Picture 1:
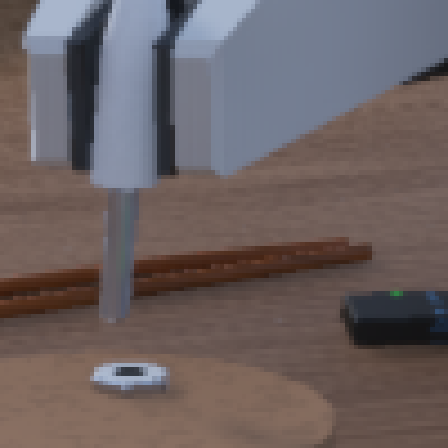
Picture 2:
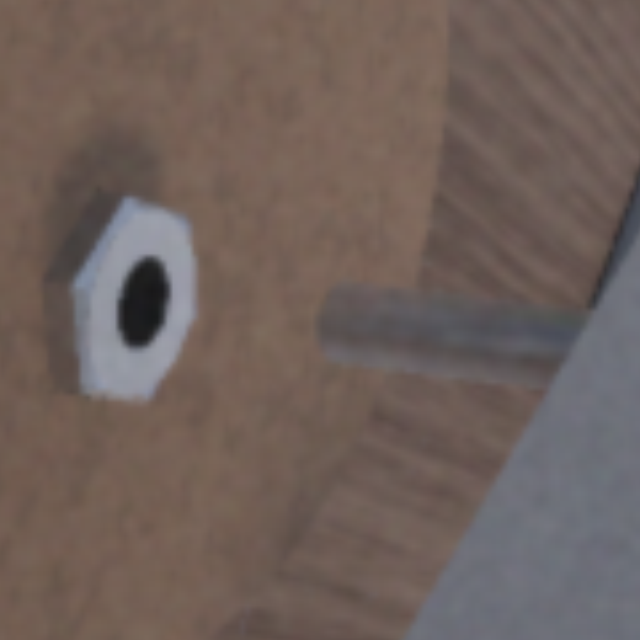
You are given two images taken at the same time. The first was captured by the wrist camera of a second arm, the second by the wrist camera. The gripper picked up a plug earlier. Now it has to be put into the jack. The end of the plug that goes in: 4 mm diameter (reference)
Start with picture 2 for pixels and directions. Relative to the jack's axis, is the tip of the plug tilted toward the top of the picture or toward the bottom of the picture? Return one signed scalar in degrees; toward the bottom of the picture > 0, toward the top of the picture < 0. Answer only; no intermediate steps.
2

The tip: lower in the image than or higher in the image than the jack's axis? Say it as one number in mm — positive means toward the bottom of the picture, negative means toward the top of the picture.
-0.6

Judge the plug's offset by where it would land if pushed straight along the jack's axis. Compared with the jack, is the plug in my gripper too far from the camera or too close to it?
It's too far from the camera.

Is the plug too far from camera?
Yes
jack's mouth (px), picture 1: [130, 372]
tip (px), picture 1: [113, 318]
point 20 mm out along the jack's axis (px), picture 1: [137, 223]
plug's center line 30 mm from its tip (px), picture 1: [132, 86]
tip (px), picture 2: [328, 320]
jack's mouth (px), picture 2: [143, 303]
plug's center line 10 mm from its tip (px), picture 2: [523, 344]
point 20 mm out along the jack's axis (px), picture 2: [542, 366]
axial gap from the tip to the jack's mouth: 7.9 mm
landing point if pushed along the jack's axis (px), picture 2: [178, 296]
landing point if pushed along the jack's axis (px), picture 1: [110, 376]

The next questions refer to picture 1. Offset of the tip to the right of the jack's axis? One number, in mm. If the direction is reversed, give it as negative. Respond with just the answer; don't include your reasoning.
-2.5

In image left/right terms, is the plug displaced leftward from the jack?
Yes
